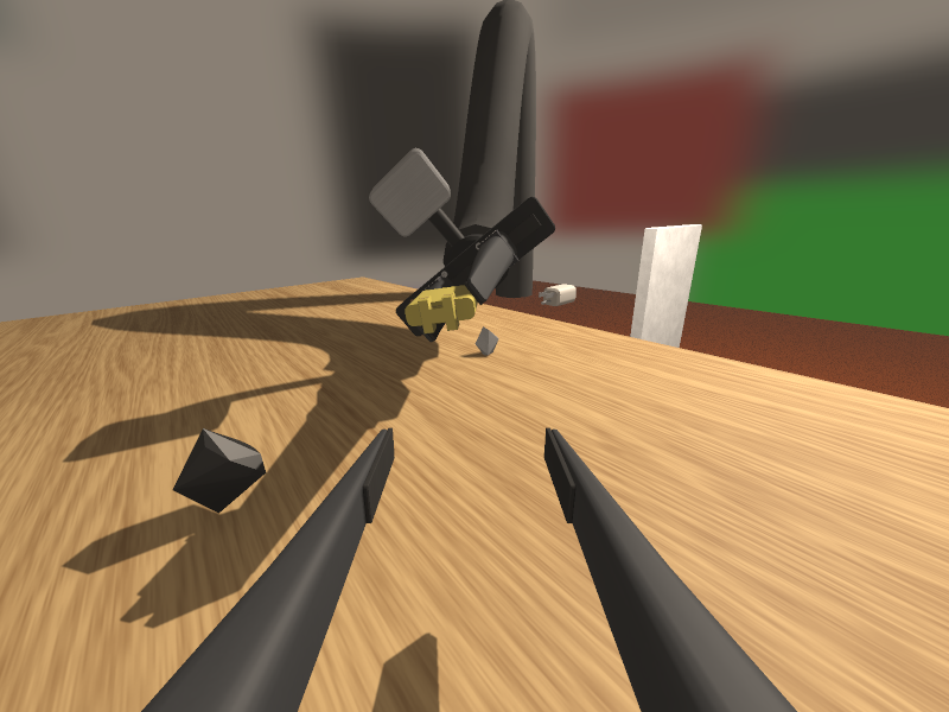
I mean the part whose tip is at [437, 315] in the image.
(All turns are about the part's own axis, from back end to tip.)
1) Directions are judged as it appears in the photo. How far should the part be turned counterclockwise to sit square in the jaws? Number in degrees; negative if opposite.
30

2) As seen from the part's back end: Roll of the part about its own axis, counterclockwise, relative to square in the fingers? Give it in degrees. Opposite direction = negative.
30

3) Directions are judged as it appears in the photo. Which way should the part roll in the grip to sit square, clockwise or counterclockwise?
counterclockwise

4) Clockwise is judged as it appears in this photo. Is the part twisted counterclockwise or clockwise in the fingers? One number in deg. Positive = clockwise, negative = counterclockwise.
30
